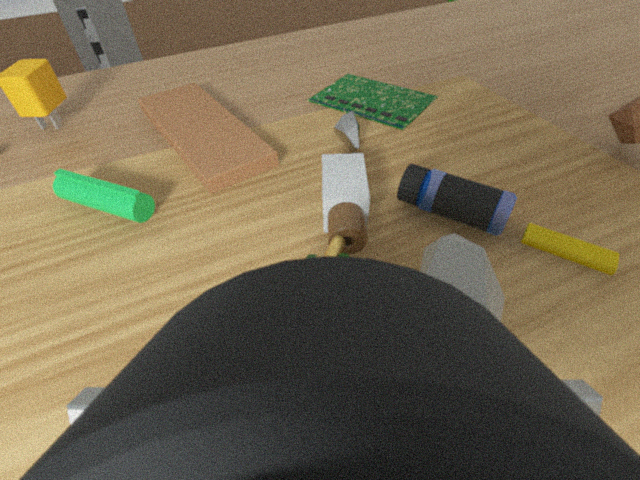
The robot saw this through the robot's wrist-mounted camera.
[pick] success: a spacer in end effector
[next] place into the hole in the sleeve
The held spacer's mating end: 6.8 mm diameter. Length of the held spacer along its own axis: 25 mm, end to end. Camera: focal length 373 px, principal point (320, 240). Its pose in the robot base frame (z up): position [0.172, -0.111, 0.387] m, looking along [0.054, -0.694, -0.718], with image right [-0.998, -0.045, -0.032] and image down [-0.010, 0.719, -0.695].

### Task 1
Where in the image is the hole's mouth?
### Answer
(347, 242)

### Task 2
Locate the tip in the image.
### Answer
(338, 240)

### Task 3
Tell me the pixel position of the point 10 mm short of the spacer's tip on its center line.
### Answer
(333, 252)

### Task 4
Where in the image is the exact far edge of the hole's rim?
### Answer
(348, 246)

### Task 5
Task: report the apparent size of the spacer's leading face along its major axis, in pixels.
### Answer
13

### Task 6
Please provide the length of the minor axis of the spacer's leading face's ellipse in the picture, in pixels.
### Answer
10

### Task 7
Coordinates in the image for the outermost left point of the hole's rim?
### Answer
(340, 242)

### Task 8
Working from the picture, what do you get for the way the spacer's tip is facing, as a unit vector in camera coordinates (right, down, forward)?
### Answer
[0.30, -0.58, 0.76]

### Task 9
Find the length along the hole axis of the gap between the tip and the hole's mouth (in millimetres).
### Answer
2

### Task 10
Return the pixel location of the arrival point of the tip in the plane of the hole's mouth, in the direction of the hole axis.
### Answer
(338, 237)

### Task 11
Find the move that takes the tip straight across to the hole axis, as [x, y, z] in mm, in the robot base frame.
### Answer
[-4.8, -0.2, -3.4]

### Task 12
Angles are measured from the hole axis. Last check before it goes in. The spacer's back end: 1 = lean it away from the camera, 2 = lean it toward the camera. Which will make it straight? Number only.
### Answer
1

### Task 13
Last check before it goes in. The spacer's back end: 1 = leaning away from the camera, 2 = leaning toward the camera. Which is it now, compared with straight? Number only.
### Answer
2

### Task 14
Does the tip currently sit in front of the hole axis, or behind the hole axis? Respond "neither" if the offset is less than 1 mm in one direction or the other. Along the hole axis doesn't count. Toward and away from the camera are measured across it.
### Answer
In front

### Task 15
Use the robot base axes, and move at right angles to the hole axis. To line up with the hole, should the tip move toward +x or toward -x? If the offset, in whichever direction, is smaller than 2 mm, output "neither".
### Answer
-x

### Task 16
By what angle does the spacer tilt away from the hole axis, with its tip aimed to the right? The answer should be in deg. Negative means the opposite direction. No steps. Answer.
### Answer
17

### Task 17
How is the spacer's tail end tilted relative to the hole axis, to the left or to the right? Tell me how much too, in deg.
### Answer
17 degrees left

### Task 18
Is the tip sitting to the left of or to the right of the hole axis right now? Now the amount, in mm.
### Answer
5 mm left

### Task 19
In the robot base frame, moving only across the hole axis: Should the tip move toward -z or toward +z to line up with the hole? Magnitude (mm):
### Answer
3 mm -z
